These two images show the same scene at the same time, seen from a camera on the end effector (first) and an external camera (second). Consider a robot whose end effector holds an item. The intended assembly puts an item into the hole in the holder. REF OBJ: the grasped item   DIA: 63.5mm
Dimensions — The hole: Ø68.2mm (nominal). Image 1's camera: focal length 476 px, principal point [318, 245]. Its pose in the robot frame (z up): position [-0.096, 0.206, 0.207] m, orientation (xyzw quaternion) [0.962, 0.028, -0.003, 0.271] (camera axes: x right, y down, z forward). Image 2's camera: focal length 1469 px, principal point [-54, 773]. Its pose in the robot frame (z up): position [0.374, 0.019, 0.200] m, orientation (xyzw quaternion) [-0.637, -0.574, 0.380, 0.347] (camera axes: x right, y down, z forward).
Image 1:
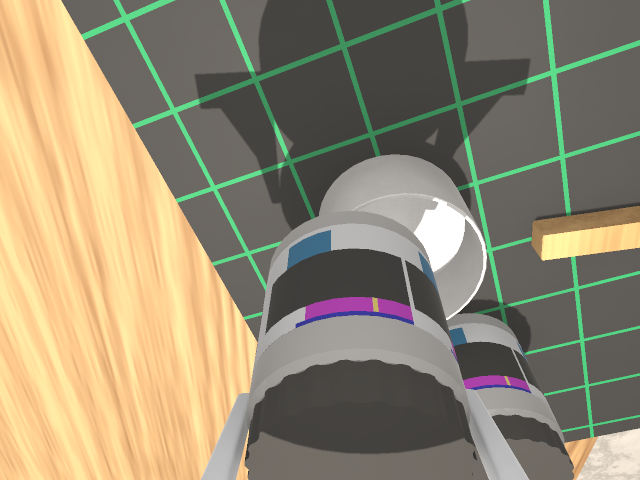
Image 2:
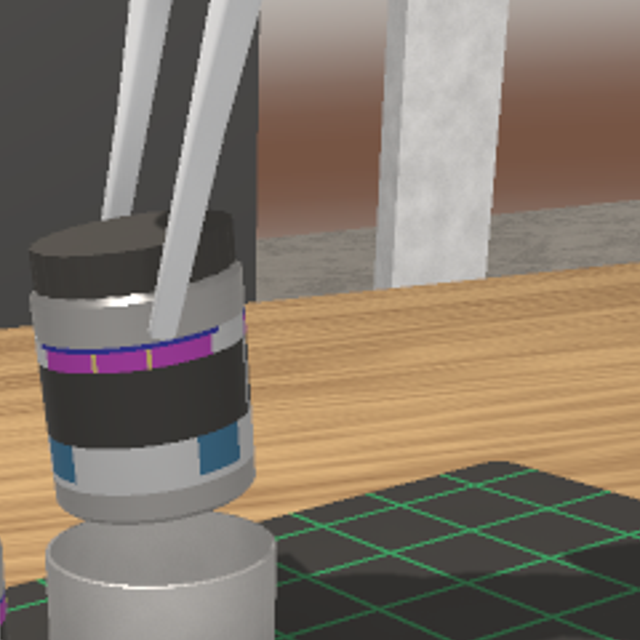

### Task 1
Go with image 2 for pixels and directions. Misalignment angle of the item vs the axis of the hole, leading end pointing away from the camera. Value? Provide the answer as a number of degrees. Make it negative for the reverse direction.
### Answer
1

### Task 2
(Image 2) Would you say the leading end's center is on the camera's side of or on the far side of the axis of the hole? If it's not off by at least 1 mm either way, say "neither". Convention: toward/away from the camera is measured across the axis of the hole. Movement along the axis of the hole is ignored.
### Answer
far side

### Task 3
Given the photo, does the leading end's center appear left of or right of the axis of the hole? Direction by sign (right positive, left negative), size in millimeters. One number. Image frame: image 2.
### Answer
-0.9
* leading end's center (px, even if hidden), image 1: [349, 276]
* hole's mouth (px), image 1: [400, 270]
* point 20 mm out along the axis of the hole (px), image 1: [407, 300]
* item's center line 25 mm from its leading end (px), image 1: [351, 321]
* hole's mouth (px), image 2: [159, 545]
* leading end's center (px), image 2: [155, 491]
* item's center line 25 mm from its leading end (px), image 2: [147, 414]
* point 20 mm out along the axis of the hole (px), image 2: [158, 482]
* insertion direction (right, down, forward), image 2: [0.08, 0.88, 0.47]
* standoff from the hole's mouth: 10.2 mm
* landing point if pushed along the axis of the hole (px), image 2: [156, 521]
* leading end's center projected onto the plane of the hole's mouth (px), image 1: [348, 261]
